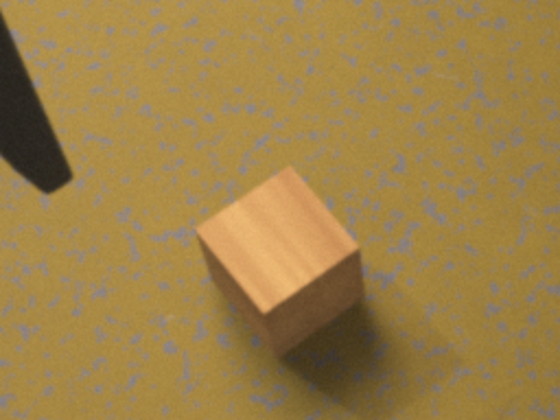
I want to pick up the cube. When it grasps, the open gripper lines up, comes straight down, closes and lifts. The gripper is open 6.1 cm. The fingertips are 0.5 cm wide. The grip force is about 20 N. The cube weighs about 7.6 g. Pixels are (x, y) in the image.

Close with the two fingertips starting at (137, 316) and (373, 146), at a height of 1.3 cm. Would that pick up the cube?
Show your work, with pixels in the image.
Way in: clear.
The fingers overlap it by 1.0 cm from their tips.
Width at the pads: 2.2 cm
Once gripped, the pads press on it head-on.
Weight: about 7.6 g
Center of mass: (282, 263), 1.0 cm horizontally from the middle of where it's gripped
The pads can hold that.
Answer: Yes
